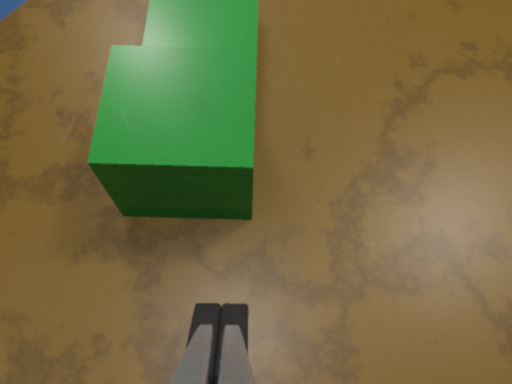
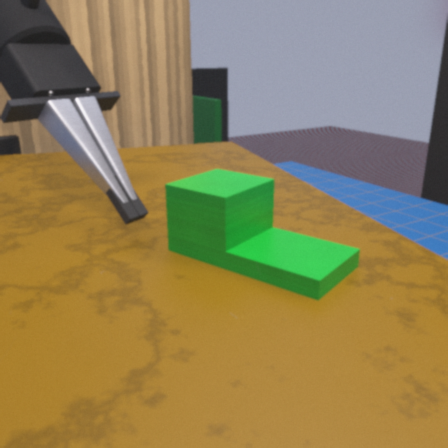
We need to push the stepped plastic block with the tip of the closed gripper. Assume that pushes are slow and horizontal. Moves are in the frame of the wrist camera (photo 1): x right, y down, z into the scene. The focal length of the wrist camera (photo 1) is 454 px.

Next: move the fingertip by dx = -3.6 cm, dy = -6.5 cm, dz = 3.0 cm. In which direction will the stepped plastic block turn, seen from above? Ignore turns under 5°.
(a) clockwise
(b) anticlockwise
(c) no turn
a
